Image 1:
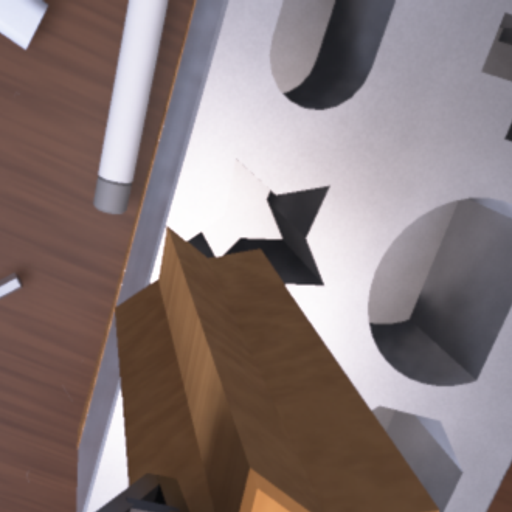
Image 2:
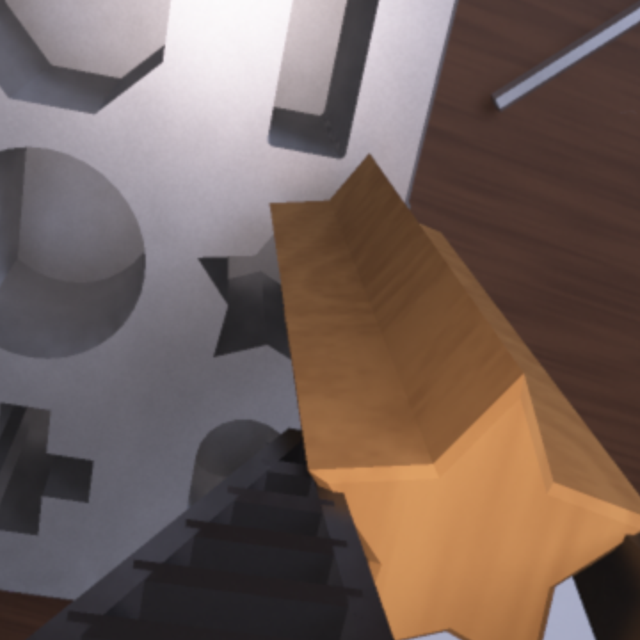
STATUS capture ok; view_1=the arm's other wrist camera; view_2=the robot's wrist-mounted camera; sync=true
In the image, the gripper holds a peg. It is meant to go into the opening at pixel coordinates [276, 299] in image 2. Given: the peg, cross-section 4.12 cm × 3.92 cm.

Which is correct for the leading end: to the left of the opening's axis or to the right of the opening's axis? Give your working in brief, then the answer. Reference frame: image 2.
Leading end at (349, 244), opening at (276, 299)
Gap along the axis ≈ 7.0 mm
Pushed straight in, it lands at (346, 237)
Its miss has a component of 82.3 px to the right
Scale that way ≈ 4.06 px/mm
Offset = 82.3 / 4.06 = 20.3 mm
Answer: Right
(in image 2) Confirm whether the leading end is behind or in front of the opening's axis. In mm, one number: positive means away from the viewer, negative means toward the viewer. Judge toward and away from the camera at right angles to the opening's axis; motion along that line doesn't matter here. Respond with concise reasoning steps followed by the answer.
Image 2: leading end at (349, 244), opening at (276, 299)
Image 1: leading end at (194, 300), opening at (260, 241)
Let g be the gap along the axis, d the offset away from image 2's camera, and s the offset to the right in image 2
s ≈ 20.3 mm
In image 2 it looks -10.4 mm out along the axis: 0.31 g + 0.94 d - 0.12 s = -10.4
In image 1 it looks 0.1 mm out along the axis: 0.25 g - 0.82 d - 0.52 s = 0.1
Solving: g = 7.1 mm, d = -10.8 mm
Answer: -10.8
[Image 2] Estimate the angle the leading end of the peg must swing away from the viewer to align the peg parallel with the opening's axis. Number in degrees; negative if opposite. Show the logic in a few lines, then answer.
If it were straight, the peg would be seen about 16° from end-on
It's seen about 15° from end-on
Its back end leans 16 - 15 = 1° toward the viewer, so its leading end points away from the viewer
Answer: -1
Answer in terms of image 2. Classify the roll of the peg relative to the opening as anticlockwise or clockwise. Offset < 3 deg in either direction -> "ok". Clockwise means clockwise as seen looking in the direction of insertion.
ok
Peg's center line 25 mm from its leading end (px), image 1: (204, 329)
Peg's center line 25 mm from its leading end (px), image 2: (360, 272)
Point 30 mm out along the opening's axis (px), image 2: (281, 340)
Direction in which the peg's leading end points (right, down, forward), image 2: [-0.02, -0.46, 0.89]
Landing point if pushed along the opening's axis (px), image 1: (191, 294)
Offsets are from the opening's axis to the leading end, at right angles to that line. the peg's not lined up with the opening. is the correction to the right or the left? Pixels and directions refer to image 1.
to the right
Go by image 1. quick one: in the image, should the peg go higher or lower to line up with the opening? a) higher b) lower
a
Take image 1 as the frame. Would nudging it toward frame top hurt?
No
